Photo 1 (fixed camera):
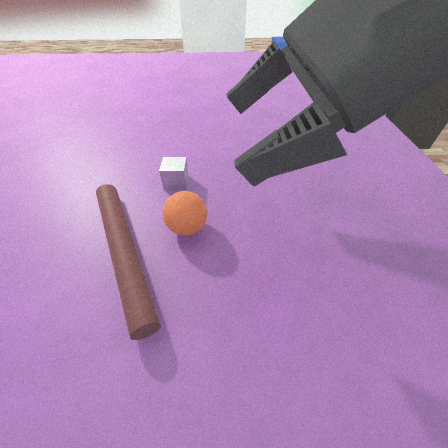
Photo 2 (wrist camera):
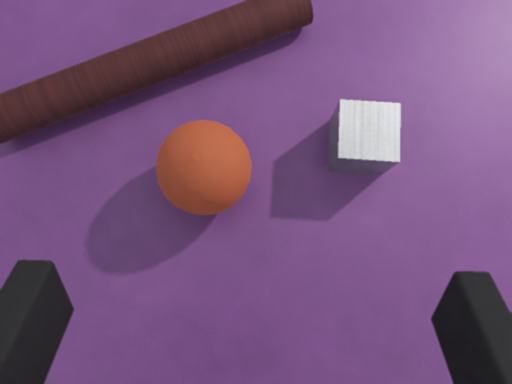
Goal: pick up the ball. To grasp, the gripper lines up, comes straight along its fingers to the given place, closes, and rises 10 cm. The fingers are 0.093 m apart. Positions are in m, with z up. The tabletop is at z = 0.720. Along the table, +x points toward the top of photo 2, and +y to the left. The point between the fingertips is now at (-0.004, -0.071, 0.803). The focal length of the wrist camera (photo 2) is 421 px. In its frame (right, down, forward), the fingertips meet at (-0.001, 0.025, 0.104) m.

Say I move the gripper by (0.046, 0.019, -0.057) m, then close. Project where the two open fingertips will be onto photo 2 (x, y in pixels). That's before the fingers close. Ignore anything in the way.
(90, 162) and (322, 169)

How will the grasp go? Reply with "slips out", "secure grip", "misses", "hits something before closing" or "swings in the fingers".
secure grip

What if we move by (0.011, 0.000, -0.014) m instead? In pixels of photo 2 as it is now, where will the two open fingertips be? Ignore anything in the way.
(90, 243) and (416, 251)

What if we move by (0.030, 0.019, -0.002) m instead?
(6, 170) and (356, 180)

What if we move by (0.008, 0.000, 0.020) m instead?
(25, 250) and (480, 261)

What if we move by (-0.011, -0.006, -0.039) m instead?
(132, 313) and (410, 320)

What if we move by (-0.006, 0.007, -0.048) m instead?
(103, 297) and (364, 303)
